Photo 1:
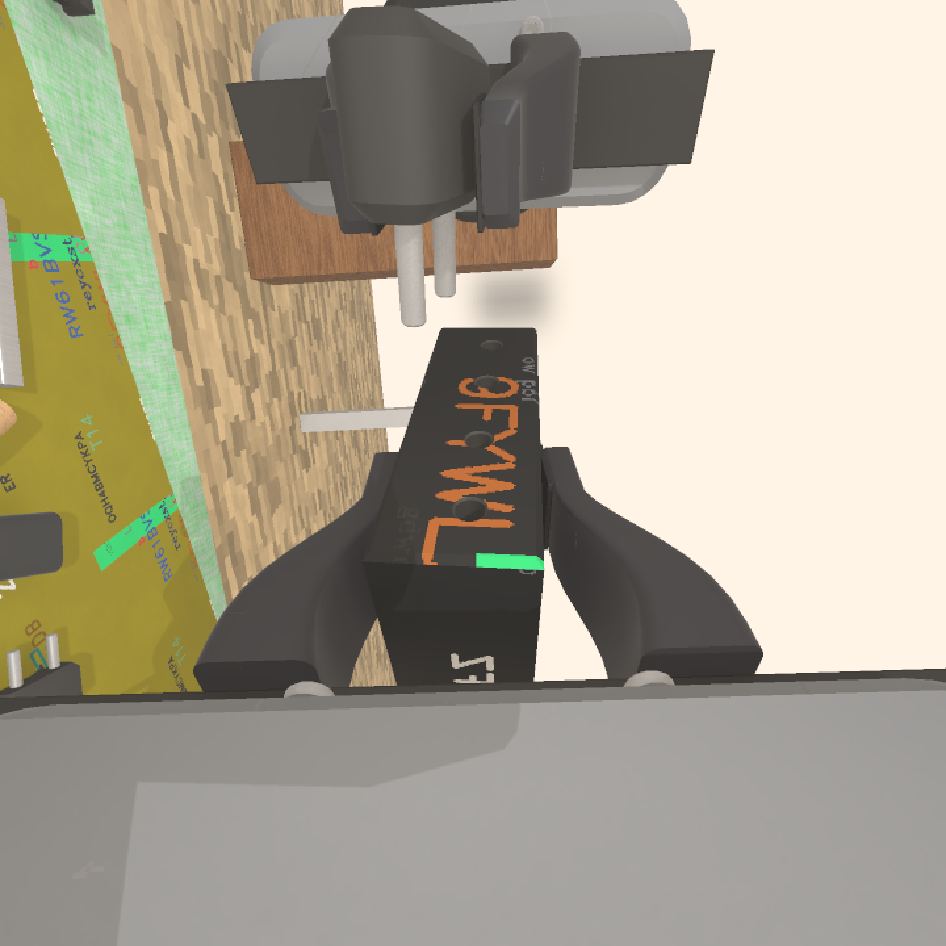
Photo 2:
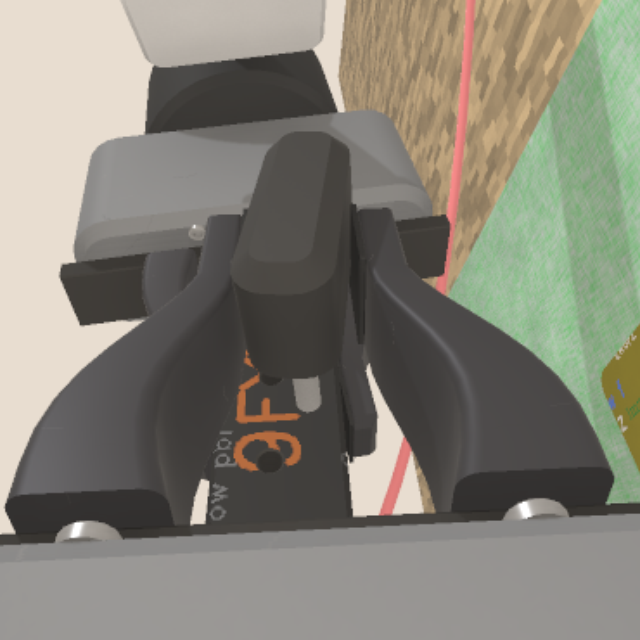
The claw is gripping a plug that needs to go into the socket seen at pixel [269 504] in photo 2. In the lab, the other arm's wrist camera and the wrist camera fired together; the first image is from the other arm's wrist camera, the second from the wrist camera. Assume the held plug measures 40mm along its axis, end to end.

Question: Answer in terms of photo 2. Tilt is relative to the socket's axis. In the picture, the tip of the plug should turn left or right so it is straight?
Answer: left
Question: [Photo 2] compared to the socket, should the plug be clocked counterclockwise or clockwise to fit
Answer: counterclockwise
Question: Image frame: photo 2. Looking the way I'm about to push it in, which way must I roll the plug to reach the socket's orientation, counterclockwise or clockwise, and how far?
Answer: Counterclockwise, 9°.
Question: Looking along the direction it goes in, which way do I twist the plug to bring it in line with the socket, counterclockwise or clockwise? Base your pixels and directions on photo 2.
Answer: Twist it 9° counterclockwise.
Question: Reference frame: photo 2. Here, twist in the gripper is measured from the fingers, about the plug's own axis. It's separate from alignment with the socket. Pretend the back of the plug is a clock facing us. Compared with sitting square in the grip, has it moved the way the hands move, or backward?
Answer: It has moved the way the hands move, 9°.
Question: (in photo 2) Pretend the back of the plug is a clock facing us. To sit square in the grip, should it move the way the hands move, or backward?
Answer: It should move backward, 9°.
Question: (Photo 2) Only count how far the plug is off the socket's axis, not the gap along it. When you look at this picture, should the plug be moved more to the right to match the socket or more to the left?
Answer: left
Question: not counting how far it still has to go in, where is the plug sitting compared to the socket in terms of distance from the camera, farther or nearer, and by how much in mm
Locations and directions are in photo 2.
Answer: farther, 16 mm
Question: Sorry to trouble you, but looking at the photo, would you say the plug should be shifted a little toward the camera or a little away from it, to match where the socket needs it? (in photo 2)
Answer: toward
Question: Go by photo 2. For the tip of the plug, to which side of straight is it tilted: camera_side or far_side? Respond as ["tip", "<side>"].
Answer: ["tip", "far_side"]
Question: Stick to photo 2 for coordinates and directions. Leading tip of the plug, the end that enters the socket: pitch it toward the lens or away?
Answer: Toward the lens
